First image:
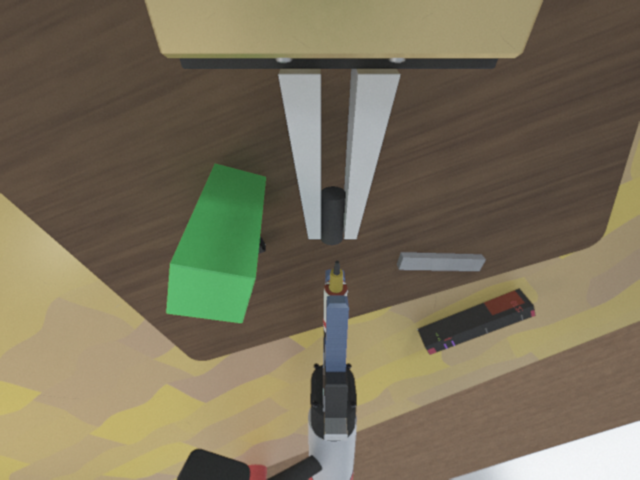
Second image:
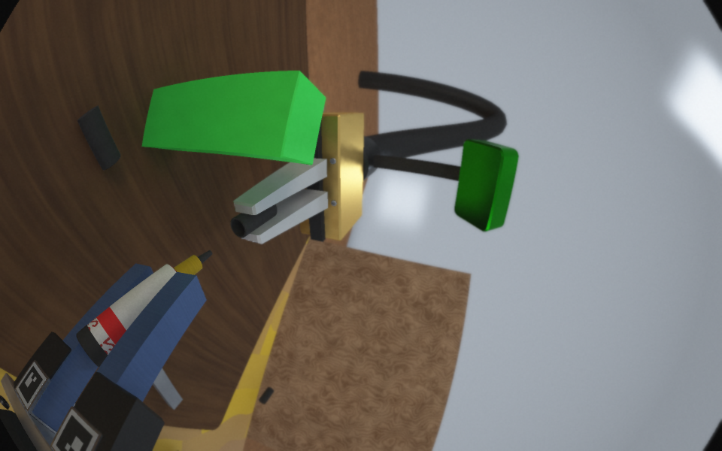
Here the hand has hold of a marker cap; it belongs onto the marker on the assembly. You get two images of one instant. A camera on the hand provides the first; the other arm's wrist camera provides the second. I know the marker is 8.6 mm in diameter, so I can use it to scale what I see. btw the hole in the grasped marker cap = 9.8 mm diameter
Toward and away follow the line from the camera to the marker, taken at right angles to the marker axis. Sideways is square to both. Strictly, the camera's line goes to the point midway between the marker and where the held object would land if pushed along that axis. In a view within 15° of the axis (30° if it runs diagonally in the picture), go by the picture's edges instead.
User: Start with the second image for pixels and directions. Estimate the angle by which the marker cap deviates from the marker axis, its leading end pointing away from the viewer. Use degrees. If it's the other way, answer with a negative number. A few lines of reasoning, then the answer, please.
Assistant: Leading end at (237,228)
20 mm back along its center line: (261,213)
If it were straight, that would be at (261,213)
The difference has a component of 0.0 px toward the viewer
At about 1.14 px/mm, that's 0.0 / 1.14 = 0.0 mm
Its tail end leans asin(0.0 / 20) = 0° that way
Final answer: 0
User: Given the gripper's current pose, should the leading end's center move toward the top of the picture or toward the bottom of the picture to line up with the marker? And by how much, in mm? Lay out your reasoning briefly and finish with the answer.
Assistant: Leading end at (237,228), marker at (210,252)
Gap along the axis ≈ 20.3 mm
Pushed straight on, it lands at (210,246)
Its miss has a component of 5.0 px toward the top of the picture
Scale that way ≈ 2.06 px/mm
Offset = 5.0 / 2.06 = 2.4 mm
Final answer: Down, 2.4 mm
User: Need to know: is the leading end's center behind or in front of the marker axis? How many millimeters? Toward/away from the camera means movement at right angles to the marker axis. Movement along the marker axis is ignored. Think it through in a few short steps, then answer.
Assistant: The second image: leading end at (237,228), marker at (210,252)
The first image: leading end at (331,237), marker at (337,262)
Let g be the gap along the axis, d the offset away from the second image's camera, and s the offset downward in the second image
s ≈ -2.4 mm
In the second image it looks 19.5 mm out along the axis: 0.88 g - 0.47 d = 19.5
In the first image it looks 12.6 mm out along the axis: 0.69 g + 0.65 d - 0.33 s = 12.6
Solving: g = 20.3 mm, d = -3.4 mm
Final answer: In front, 3.4 mm
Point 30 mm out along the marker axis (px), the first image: (339,221)
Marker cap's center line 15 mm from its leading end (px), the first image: (332,215)
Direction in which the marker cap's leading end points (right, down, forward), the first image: [0.00, 0.74, 0.68]
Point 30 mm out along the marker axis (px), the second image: (248,226)
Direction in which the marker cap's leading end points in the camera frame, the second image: [-0.33, 0.42, -0.84]
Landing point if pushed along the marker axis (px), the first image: (330,264)
